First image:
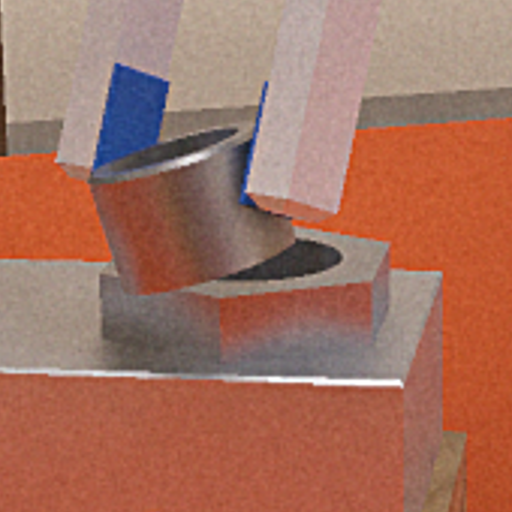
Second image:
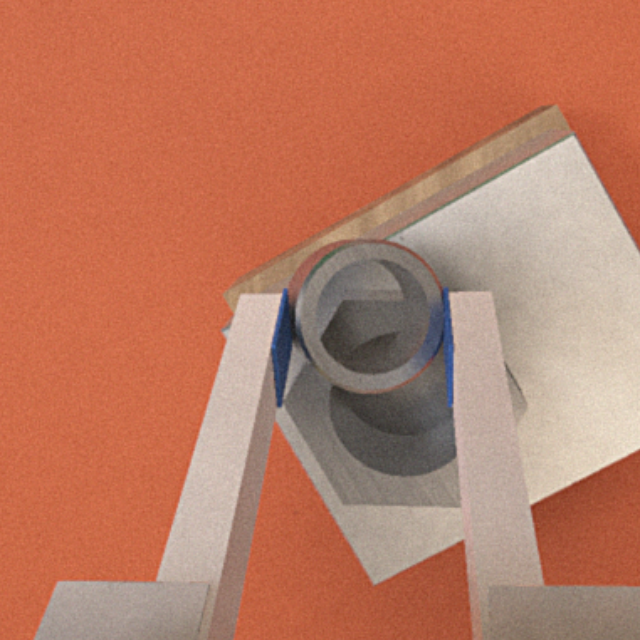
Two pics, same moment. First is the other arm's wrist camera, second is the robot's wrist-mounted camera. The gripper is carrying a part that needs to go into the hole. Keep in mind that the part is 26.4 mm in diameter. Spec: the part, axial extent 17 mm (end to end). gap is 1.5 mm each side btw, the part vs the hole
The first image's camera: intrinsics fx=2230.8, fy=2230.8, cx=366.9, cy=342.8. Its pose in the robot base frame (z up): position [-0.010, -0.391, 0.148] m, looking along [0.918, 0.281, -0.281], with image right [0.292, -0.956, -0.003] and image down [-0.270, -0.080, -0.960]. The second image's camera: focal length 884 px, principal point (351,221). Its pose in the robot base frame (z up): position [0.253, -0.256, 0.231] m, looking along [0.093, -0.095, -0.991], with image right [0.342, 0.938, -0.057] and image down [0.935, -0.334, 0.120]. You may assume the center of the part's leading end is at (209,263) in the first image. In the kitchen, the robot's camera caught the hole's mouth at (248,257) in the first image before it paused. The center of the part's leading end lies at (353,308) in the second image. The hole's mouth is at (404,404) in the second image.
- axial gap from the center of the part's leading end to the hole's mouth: 4.7 mm
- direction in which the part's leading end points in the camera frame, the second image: [-0.19, 0.02, 0.98]
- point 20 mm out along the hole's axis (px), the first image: (246,130)
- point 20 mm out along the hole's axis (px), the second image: (404,442)
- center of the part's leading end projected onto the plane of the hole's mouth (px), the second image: (355,303)
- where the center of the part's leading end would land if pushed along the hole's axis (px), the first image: (210,294)
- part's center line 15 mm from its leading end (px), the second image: (370,315)
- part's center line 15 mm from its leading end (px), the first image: (178,165)
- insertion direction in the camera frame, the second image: [0.06, -0.12, 0.99]
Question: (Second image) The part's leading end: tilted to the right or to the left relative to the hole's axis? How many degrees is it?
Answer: left, 13 degrees
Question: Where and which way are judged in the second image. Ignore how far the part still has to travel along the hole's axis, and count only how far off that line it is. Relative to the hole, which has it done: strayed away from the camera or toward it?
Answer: toward
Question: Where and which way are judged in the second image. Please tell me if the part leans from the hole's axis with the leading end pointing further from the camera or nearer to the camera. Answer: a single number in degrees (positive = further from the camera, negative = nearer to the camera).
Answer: 10
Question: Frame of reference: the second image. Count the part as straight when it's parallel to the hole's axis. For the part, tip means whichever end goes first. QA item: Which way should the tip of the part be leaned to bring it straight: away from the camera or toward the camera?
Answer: The tip should be leaned 10° toward the camera.
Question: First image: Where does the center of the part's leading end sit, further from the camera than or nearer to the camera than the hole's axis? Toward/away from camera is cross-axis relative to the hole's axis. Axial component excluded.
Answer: nearer
